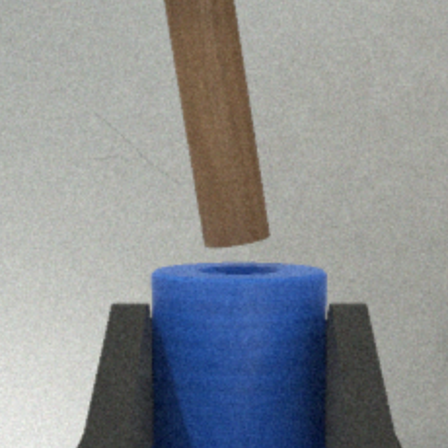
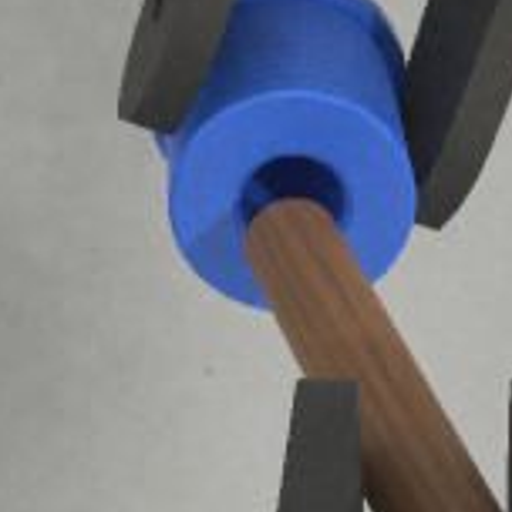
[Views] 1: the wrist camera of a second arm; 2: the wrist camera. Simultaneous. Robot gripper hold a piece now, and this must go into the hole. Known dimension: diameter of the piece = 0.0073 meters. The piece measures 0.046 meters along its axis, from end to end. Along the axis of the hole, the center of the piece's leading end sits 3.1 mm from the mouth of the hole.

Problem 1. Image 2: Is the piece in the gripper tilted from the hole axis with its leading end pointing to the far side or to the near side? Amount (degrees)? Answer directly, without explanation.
0°
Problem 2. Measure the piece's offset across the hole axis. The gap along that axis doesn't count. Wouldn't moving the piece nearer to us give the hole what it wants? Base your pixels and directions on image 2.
Yes
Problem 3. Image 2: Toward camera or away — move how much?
1.4 mm toward the camera.
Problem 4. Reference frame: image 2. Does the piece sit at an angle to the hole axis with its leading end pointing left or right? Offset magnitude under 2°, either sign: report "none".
Left
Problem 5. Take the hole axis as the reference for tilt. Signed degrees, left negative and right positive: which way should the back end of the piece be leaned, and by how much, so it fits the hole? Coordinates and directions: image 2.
-10°
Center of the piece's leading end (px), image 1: (237, 240)
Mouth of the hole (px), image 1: (239, 270)
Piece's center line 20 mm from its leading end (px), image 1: (207, 54)
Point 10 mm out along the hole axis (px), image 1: (239, 177)
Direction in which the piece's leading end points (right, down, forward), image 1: [0.16, 0.96, 0.25]
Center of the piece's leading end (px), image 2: (290, 242)
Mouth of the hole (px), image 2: (293, 207)
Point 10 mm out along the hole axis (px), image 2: (301, 268)
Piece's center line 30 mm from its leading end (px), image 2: (396, 439)
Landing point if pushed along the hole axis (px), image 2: (288, 223)
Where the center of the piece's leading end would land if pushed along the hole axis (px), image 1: (237, 268)
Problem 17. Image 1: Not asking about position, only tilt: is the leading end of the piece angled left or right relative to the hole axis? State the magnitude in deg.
Right, 9°
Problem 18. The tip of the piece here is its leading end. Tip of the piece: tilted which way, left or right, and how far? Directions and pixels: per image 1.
9° to the right
